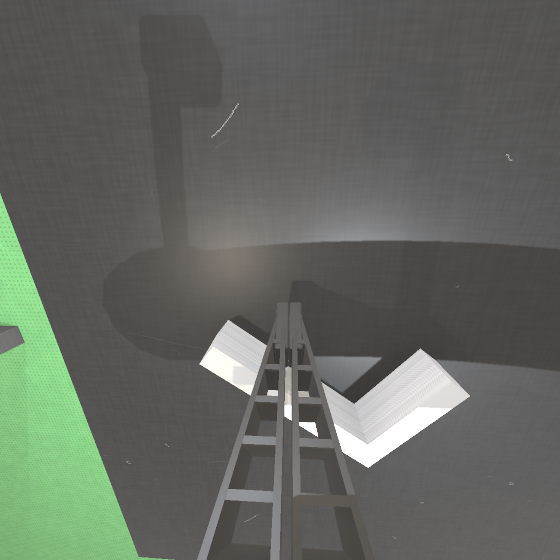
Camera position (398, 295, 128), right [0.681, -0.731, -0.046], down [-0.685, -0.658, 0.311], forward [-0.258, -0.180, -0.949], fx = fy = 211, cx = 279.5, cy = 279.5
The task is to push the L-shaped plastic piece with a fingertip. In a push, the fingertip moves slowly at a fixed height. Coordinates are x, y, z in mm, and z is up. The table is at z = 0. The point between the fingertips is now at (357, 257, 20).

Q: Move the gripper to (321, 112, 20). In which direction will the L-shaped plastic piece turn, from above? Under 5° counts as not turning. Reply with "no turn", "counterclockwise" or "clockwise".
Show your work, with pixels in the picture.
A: The push goes from (289, 313) to (396, 469).
In the picture, it goes mostly down.
The center of mass is at (331, 395). Projected to the push's height, it's at (333, 401).
The push's line passes right of the center of mass.
Pushing down, right of the center of mass, turns it clockwise.
Answer: clockwise

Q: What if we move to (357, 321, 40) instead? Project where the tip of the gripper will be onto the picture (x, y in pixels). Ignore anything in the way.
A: (179, 239)
